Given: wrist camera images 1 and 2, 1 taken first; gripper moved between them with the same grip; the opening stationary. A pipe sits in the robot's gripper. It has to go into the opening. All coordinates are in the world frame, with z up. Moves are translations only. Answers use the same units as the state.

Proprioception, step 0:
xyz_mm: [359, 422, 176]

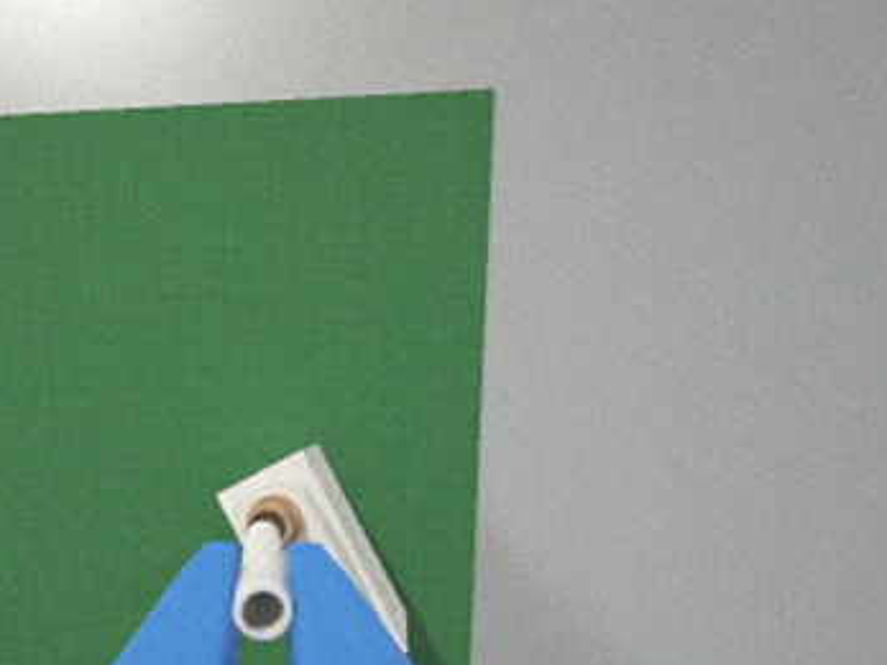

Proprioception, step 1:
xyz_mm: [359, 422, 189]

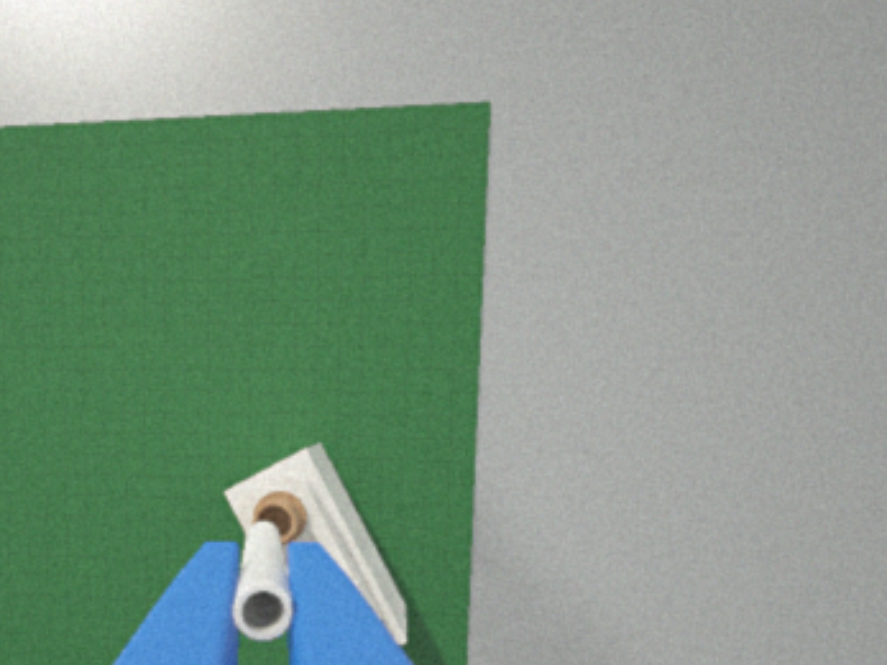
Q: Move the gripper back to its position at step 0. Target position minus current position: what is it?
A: [0, 0, -13]
